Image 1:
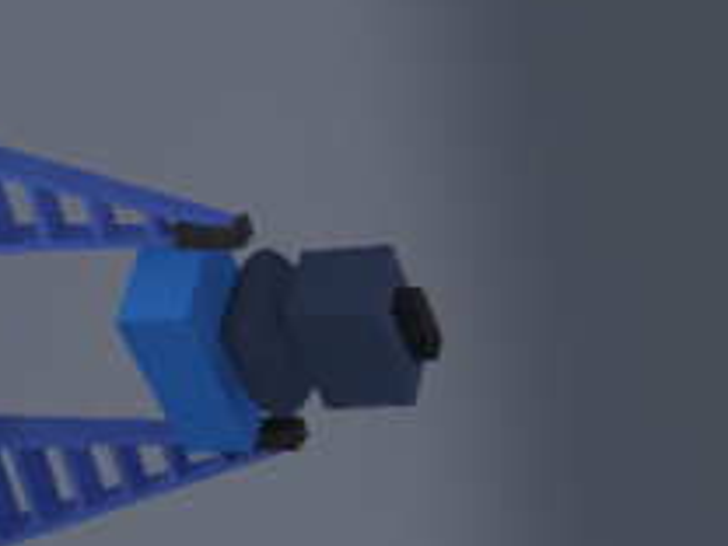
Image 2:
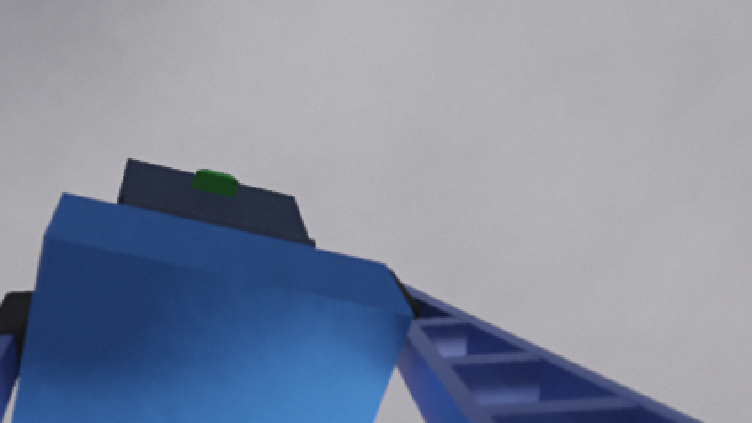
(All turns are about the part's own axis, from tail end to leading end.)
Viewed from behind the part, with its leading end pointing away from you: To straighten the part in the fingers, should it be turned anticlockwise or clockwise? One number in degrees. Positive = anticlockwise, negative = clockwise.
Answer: 17
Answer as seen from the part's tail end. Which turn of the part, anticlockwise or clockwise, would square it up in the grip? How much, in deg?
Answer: 17° anticlockwise
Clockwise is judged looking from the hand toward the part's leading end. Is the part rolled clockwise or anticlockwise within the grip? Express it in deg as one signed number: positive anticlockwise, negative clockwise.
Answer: -17
